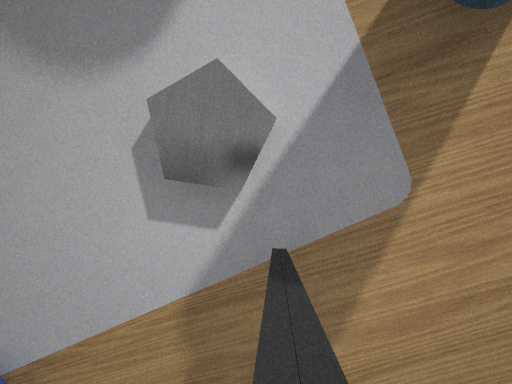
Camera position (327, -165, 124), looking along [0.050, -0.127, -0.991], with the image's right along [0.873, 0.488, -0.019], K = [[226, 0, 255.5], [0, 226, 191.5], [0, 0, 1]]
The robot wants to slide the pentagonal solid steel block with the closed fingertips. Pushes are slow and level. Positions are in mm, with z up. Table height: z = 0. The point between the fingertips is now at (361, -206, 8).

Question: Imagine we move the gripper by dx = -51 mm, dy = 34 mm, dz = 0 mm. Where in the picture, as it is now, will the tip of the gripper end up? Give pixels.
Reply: (224, 156)

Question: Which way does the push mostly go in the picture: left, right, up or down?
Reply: up

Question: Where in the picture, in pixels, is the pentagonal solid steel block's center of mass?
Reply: (211, 131)

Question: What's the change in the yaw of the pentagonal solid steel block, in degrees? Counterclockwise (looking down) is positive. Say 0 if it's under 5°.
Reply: 0

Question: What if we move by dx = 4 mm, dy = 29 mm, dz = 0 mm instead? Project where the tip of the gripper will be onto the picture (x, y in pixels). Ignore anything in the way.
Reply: (313, 216)
